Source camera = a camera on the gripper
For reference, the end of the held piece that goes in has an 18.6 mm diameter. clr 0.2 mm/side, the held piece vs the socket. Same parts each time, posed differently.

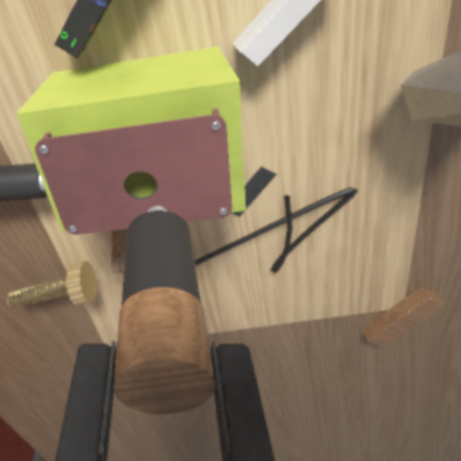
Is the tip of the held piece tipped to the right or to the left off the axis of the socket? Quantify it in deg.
2 degrees left

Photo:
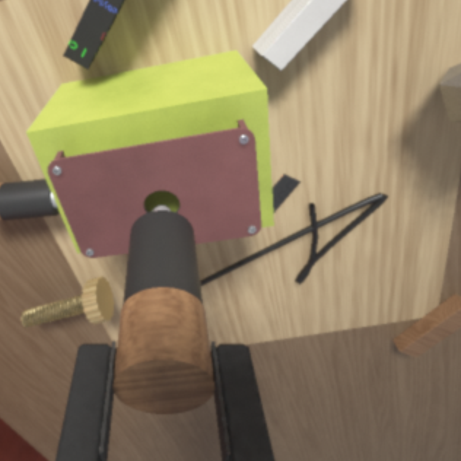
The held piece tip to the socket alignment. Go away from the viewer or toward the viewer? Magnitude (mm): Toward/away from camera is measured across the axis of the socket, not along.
0.0 mm
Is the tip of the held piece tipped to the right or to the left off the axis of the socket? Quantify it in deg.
0 degrees

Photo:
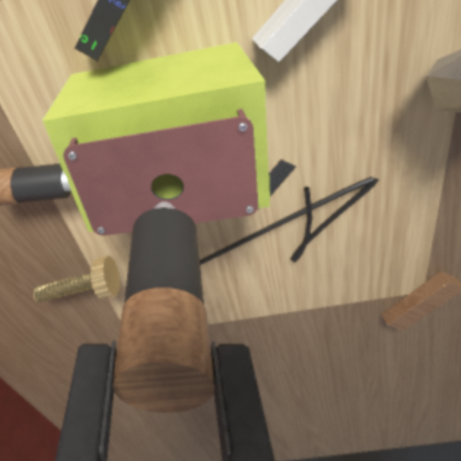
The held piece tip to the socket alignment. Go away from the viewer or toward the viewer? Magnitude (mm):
5.6 mm away
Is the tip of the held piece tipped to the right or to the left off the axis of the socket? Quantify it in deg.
1 degree right

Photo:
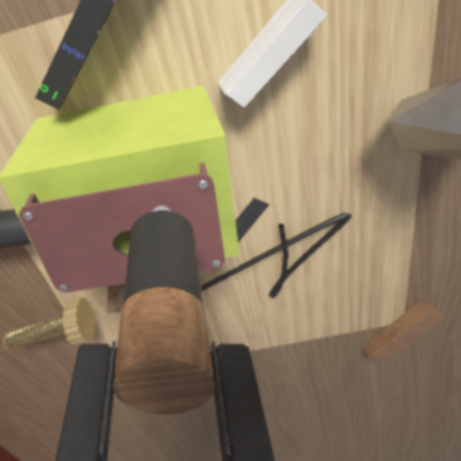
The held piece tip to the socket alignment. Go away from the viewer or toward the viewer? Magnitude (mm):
25.2 mm away
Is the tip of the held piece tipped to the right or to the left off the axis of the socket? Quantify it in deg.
2 degrees right

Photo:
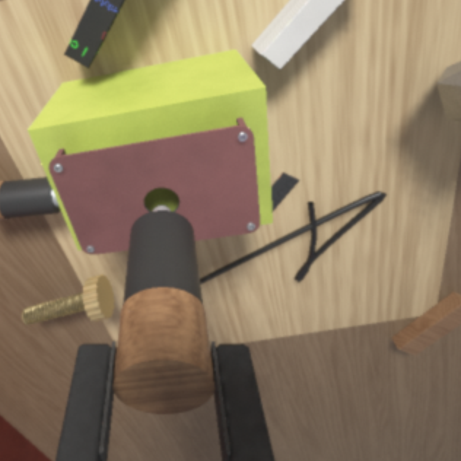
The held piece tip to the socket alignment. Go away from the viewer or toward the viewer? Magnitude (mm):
0.0 mm
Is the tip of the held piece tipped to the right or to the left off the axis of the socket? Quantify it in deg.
0 degrees

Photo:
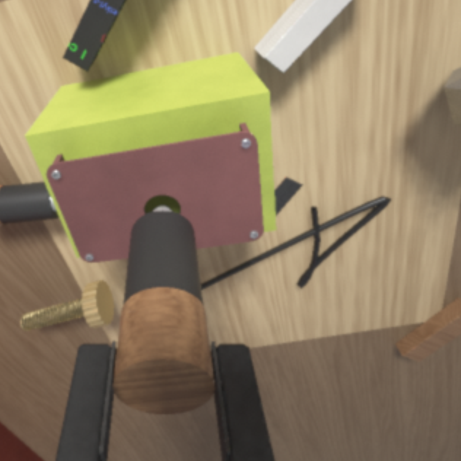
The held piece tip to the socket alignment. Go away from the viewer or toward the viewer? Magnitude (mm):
0.0 mm
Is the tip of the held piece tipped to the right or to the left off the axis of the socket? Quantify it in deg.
0 degrees

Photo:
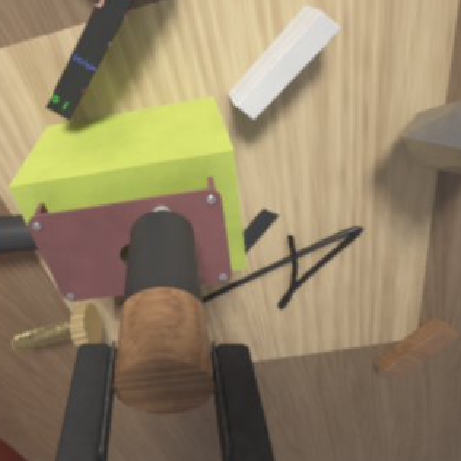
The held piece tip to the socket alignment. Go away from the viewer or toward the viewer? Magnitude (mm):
31.5 mm away
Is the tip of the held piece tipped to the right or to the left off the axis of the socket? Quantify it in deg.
0 degrees

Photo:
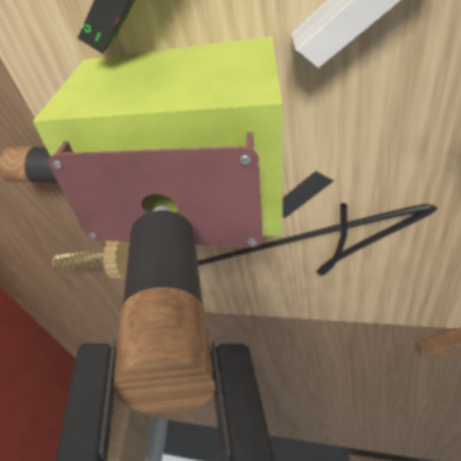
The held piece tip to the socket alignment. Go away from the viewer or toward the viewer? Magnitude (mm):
0.3 mm away
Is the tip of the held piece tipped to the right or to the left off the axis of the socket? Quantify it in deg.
9 degrees left
